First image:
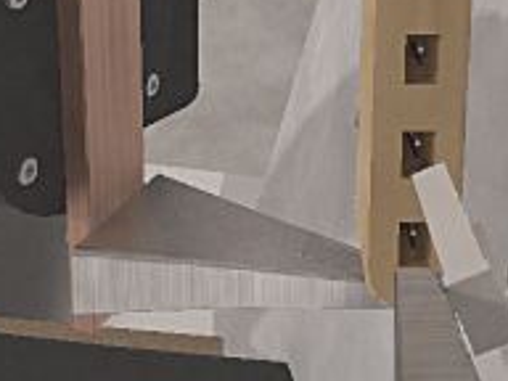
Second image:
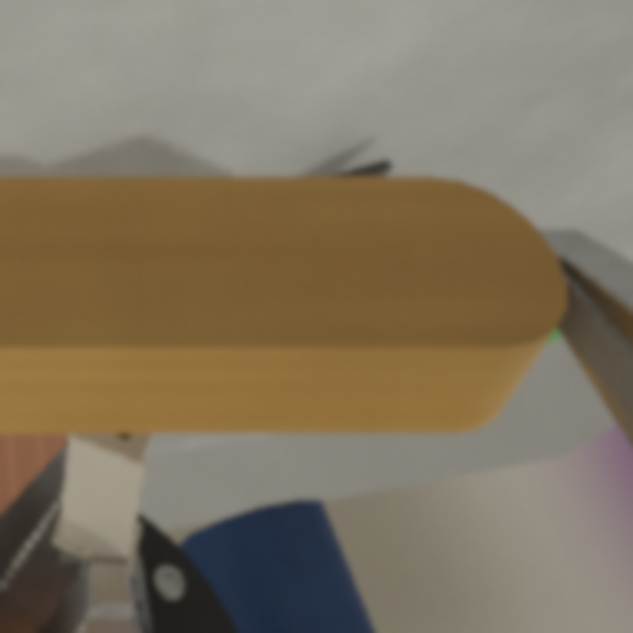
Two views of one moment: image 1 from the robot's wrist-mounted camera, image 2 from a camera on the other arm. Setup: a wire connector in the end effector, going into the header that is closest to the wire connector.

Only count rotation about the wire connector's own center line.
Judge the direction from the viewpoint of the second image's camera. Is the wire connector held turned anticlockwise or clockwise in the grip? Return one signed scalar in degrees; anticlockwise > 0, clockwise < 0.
-23.5
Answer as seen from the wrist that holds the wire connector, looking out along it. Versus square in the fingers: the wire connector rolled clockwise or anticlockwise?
Anticlockwise
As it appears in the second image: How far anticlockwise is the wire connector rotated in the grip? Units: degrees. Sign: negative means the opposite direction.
-23.5
